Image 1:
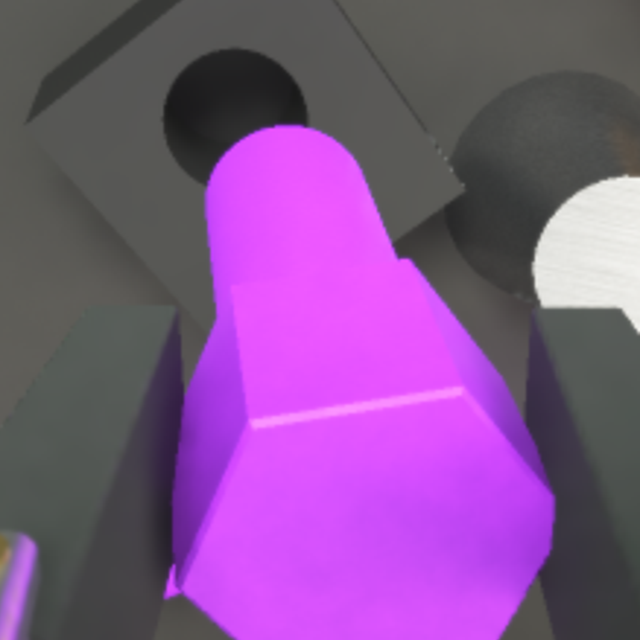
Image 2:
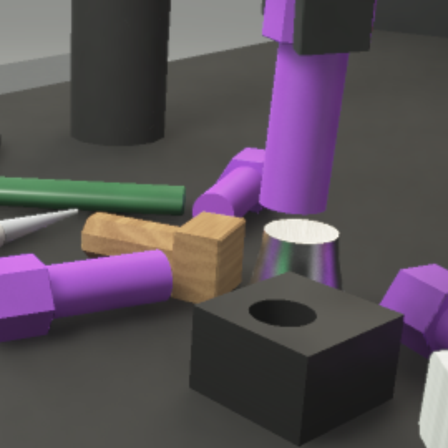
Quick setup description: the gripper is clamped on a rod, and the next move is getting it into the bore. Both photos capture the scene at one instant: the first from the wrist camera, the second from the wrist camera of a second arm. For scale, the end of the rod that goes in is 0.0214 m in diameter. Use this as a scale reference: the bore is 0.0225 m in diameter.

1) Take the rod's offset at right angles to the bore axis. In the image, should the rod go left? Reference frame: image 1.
Yes
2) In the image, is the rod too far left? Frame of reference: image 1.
No
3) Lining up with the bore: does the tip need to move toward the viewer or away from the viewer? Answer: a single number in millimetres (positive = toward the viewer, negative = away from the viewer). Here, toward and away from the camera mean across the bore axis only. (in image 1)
2.3
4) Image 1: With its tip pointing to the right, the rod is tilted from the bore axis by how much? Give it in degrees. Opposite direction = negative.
-1
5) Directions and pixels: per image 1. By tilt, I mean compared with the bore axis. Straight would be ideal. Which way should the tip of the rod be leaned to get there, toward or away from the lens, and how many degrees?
Away from the lens, 3°
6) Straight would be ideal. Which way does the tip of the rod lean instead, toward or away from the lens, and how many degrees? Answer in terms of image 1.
Toward the lens, 3°
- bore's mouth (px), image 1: [236, 122]
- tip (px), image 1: [287, 205]
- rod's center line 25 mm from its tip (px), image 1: [307, 284]
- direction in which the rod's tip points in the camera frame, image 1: [-0.14, -0.54, 0.83]
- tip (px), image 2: [292, 204]
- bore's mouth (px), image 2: [282, 312]
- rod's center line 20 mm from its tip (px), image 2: [300, 144]
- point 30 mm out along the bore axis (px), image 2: [290, 228]
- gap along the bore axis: 36.6 mm
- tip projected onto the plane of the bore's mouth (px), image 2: [283, 306]
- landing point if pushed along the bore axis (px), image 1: [270, 131]
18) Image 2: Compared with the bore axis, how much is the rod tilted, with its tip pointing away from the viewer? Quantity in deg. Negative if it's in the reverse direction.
-2
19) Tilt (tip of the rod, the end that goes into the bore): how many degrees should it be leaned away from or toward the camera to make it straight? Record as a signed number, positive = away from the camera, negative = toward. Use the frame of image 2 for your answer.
2°
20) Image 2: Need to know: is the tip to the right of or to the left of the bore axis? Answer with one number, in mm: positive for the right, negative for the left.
0.0
